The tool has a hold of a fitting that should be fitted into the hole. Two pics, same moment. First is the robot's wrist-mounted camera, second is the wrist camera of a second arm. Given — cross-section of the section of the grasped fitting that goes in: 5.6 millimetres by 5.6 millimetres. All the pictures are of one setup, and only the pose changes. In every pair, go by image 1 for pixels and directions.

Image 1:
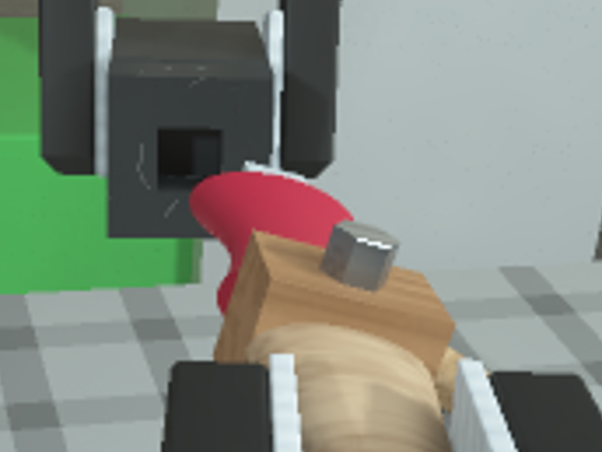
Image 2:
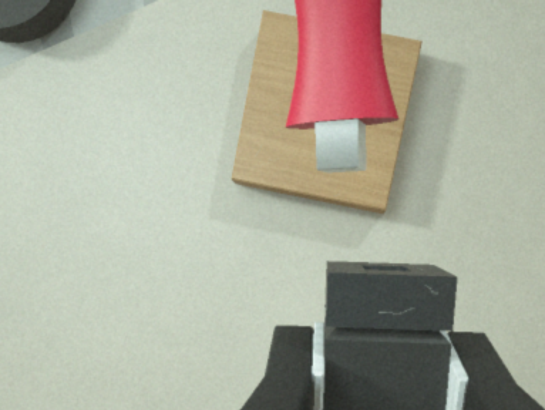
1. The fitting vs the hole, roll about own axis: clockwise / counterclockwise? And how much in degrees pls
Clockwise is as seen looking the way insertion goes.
Clockwise, 15 degrees
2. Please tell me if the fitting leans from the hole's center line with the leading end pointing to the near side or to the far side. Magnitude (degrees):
Near side, 2 degrees
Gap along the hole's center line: 13.0 mm

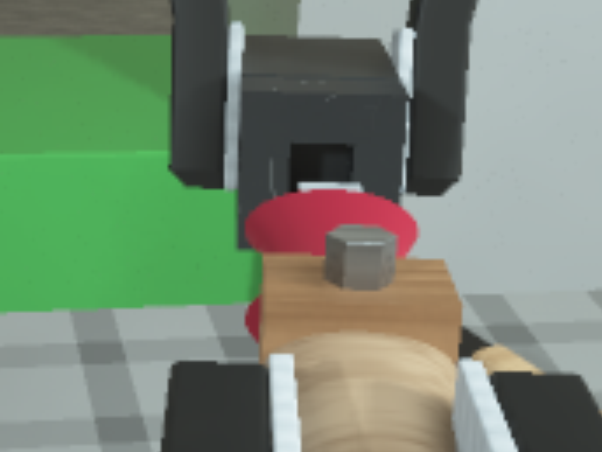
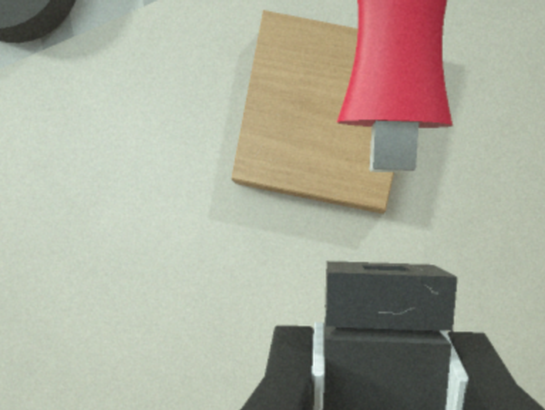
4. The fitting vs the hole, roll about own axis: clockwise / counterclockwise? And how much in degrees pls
0 degrees
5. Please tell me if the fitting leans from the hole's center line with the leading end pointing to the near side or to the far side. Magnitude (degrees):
0 degrees
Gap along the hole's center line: 13.1 mm
